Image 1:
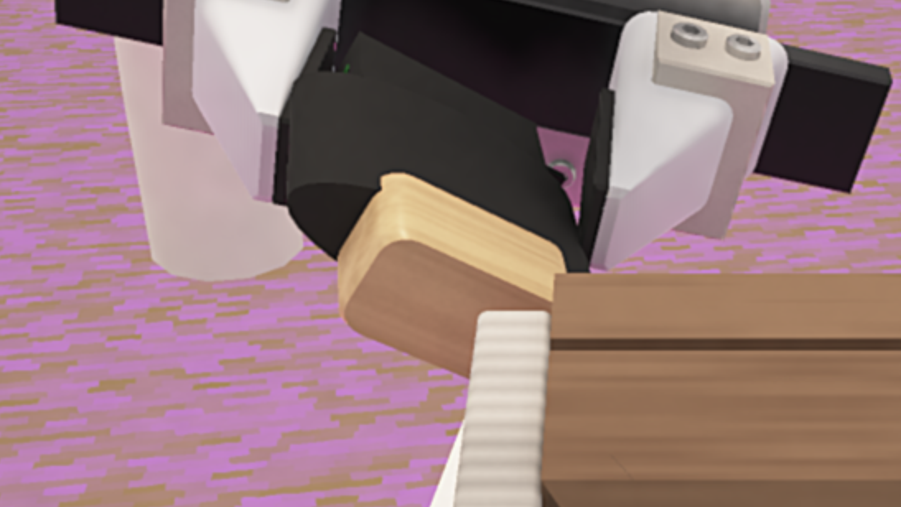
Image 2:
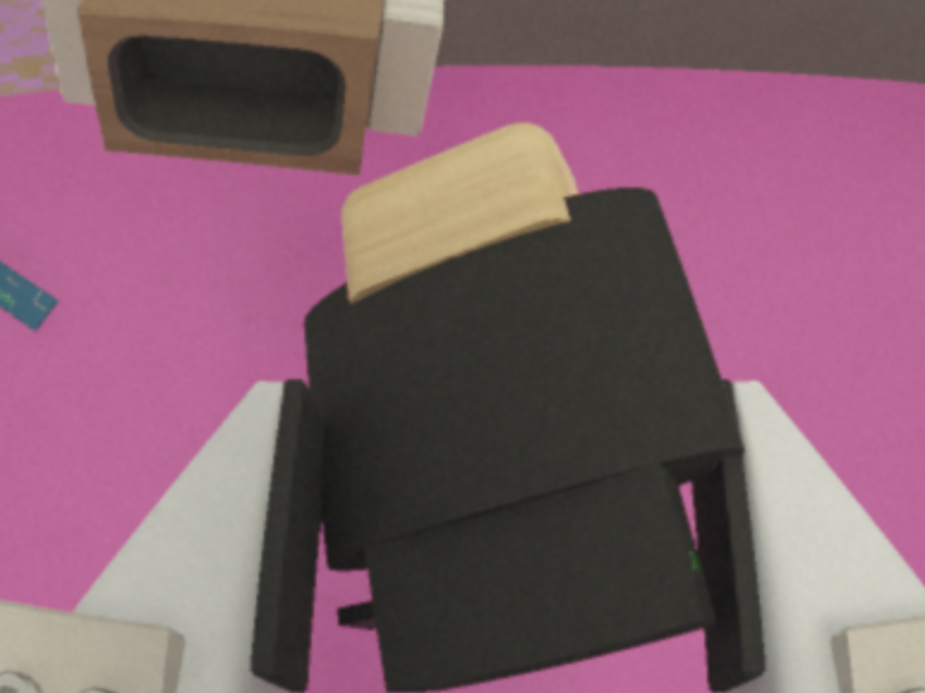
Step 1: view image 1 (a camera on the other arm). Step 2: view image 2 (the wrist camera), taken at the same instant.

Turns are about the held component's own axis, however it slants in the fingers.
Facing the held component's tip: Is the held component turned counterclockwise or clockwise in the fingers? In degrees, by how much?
clockwise, 21.1 deg
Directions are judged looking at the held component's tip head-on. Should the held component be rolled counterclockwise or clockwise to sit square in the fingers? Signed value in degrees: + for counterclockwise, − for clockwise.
21.1
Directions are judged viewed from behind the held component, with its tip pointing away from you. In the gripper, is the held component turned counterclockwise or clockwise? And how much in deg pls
counterclockwise, 21.1 deg
